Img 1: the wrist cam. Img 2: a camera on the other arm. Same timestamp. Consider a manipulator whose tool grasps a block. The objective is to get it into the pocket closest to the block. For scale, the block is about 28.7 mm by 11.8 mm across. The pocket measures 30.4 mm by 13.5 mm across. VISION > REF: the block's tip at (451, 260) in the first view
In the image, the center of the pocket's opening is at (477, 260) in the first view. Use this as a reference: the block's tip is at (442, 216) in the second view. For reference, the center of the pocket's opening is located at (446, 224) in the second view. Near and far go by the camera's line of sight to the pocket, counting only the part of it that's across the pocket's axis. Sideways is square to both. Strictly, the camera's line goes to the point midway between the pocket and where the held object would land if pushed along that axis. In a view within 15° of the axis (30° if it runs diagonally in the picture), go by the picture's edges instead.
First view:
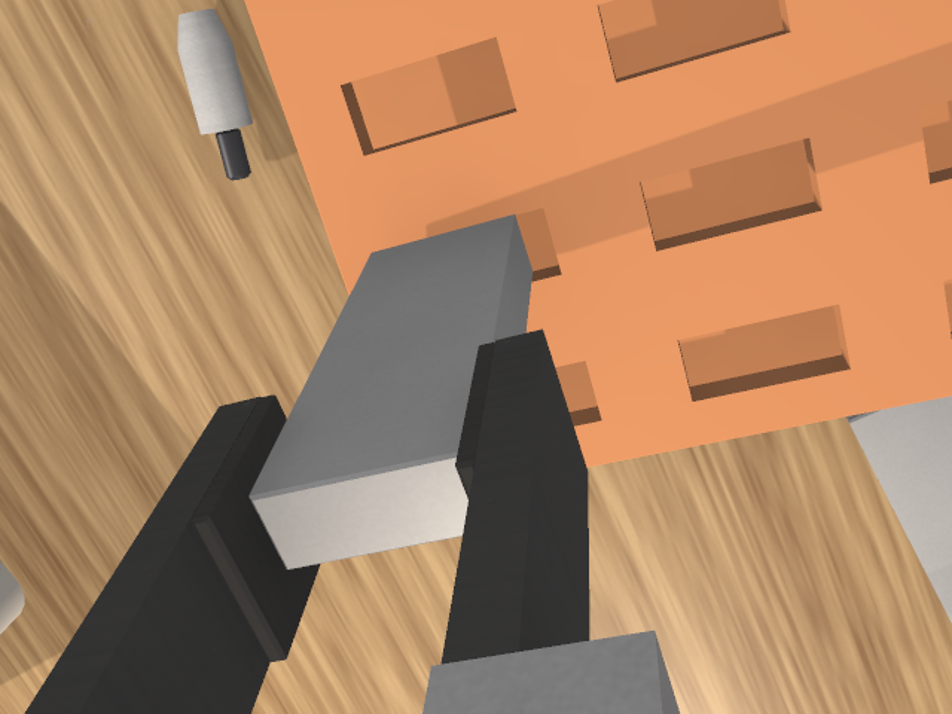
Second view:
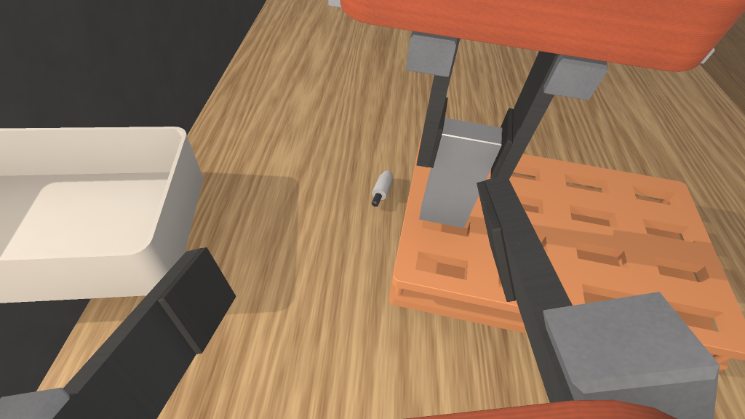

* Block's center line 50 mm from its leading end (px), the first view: (411, 395)
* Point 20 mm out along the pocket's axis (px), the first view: (461, 291)
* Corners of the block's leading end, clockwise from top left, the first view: (374, 253), (513, 216), (529, 268), (394, 303)
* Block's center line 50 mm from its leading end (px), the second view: (459, 167)
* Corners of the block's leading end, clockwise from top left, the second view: (422, 205), (464, 213), (463, 227), (419, 219)
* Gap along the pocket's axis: 0.44 cm
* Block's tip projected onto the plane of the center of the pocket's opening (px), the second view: (441, 220)
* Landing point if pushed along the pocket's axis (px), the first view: (455, 254)

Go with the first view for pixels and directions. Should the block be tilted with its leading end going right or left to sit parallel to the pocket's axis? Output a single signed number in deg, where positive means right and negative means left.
6

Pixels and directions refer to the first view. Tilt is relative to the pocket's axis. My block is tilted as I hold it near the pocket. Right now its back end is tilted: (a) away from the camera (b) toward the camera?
a

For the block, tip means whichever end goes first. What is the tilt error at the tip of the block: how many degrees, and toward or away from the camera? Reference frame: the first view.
5° toward the camera
